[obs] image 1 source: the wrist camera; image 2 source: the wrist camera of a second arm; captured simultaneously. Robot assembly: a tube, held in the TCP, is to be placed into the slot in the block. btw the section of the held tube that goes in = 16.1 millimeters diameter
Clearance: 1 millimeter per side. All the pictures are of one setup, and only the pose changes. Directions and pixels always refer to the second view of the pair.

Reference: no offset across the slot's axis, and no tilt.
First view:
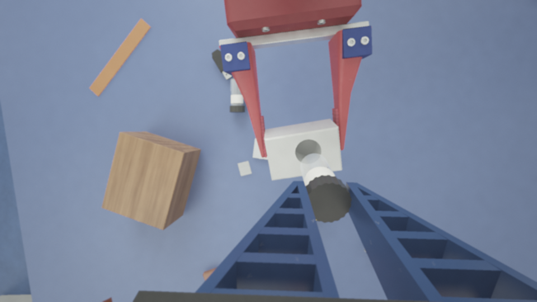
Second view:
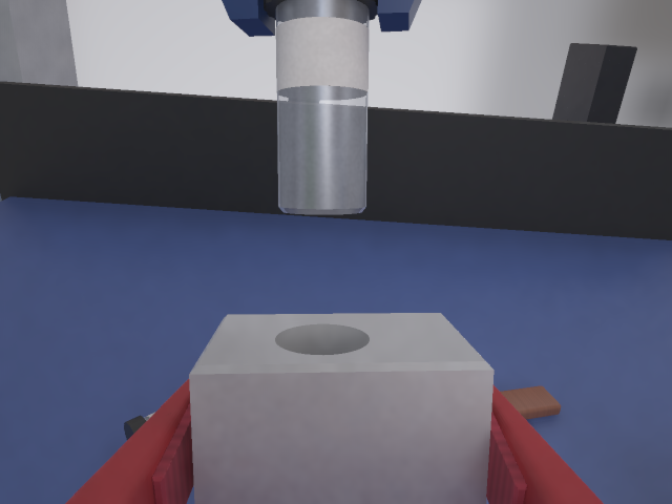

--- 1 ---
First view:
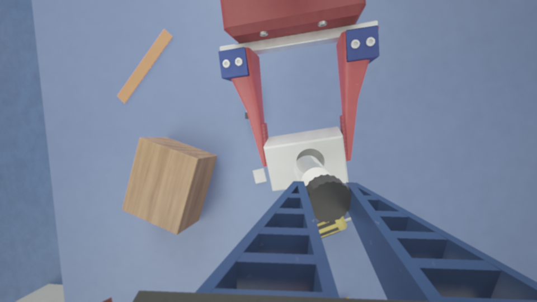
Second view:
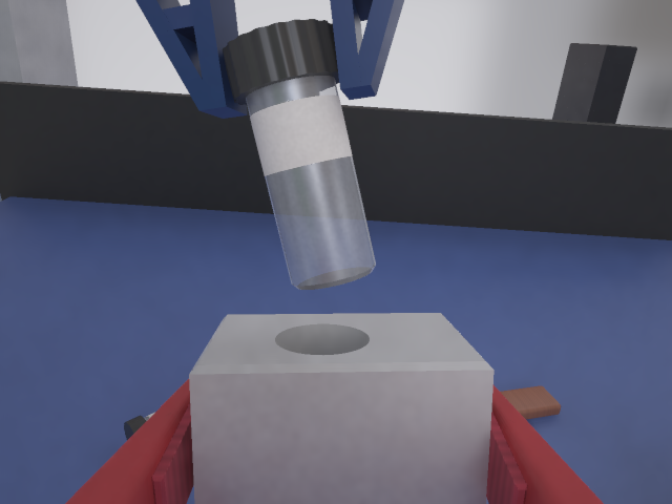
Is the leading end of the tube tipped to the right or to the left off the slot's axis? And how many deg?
right, 13°
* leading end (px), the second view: (334,277)
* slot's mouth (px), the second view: (322,338)

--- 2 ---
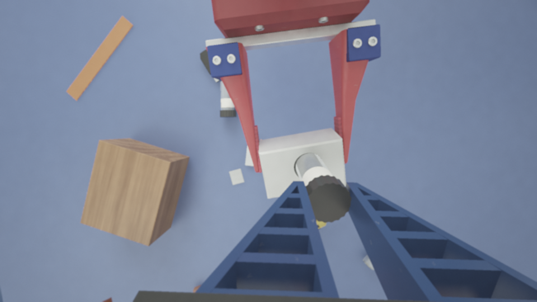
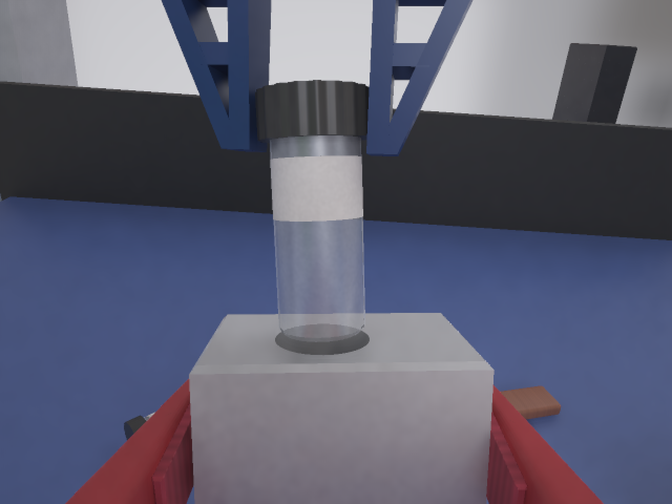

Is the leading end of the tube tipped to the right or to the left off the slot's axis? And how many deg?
right, 2°
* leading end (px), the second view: (322,329)
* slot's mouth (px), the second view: (322,338)

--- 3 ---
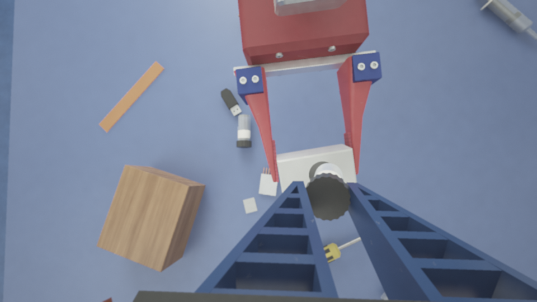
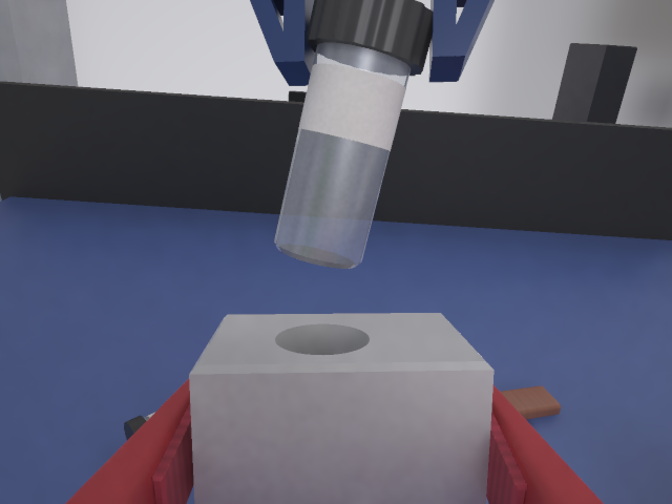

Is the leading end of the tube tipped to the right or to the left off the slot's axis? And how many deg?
left, 13°
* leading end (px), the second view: (317,255)
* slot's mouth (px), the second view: (322,338)

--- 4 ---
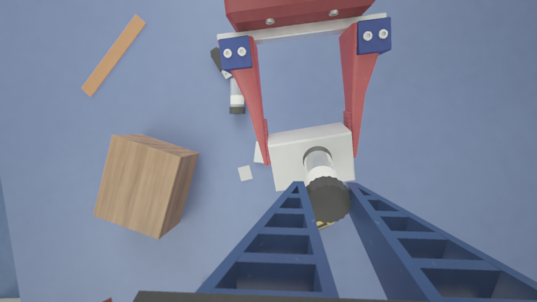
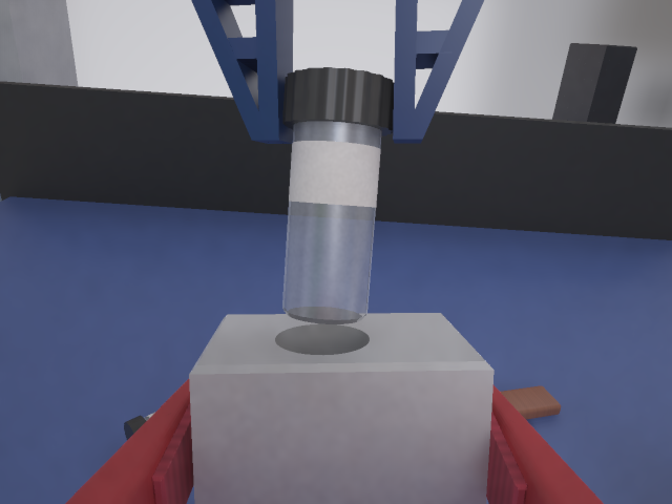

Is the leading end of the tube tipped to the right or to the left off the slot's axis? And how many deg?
left, 4°
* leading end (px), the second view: (324,314)
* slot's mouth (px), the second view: (322,338)
